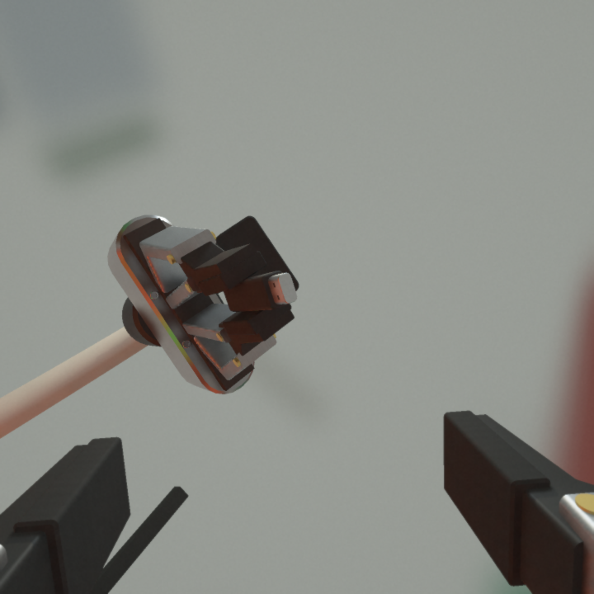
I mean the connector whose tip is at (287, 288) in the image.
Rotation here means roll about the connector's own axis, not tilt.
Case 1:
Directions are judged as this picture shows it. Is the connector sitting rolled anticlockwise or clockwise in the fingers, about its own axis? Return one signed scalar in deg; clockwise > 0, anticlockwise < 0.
13
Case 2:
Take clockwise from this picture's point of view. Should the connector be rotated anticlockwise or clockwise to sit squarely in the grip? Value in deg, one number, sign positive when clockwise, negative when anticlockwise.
-13
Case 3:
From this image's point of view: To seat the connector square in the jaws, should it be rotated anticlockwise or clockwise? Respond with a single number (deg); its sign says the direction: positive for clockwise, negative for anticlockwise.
-13
